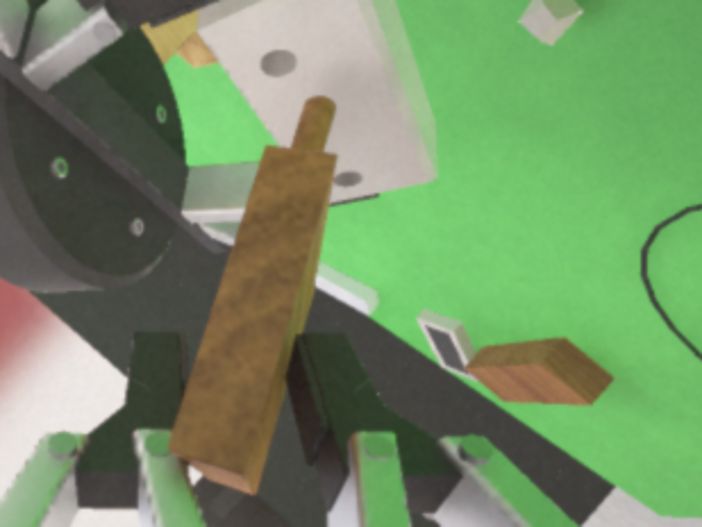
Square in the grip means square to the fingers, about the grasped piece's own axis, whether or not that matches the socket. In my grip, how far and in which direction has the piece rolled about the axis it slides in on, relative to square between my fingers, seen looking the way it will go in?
14.5° counterclockwise
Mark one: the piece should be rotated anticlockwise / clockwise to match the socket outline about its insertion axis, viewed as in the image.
anticlockwise
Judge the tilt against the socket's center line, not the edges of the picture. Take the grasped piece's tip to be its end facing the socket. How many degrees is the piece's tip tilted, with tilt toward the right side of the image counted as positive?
11.8°
